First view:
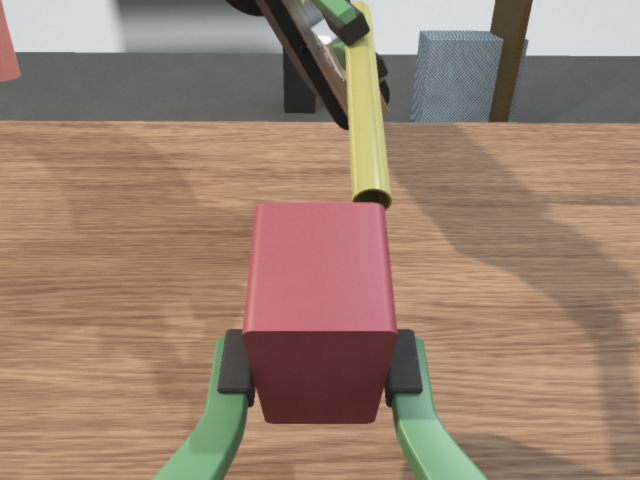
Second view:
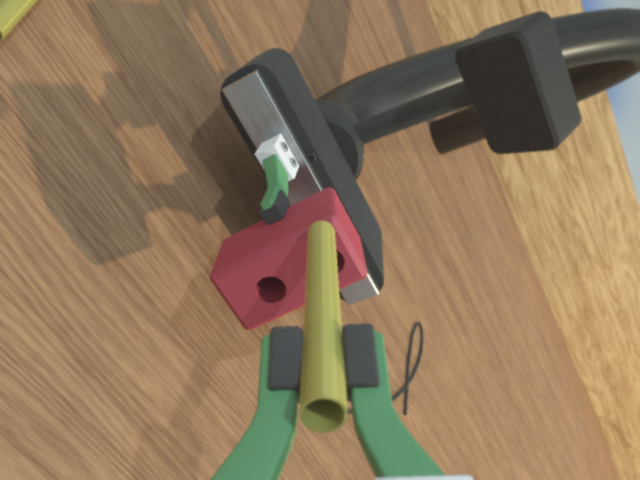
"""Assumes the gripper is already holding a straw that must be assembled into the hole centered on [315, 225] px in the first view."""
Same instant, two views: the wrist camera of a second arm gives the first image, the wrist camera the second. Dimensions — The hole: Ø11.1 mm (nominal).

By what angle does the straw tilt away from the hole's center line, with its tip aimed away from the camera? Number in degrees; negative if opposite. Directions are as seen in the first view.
-1
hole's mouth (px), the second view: [329, 262]

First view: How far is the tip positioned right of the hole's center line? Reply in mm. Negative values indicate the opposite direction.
+13

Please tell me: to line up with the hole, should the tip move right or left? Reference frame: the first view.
left

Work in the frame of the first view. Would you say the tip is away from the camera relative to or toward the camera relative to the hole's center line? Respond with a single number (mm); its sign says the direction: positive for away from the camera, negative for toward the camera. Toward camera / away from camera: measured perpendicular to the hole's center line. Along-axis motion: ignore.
-3
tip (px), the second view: [321, 233]
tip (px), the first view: [371, 202]
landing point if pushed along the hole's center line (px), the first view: [373, 215]
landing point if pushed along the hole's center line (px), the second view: [321, 228]
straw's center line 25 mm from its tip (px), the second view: [321, 268]
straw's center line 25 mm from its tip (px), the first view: [366, 129]
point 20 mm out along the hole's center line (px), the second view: [331, 291]

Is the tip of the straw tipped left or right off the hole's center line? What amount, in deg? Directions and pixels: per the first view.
0°

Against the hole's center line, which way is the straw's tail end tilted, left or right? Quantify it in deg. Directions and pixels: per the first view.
0°
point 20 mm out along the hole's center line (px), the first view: [315, 163]

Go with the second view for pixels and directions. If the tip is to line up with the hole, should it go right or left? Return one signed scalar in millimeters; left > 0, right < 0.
-2

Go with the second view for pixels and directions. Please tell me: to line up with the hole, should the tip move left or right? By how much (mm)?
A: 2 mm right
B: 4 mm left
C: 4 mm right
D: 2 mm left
A
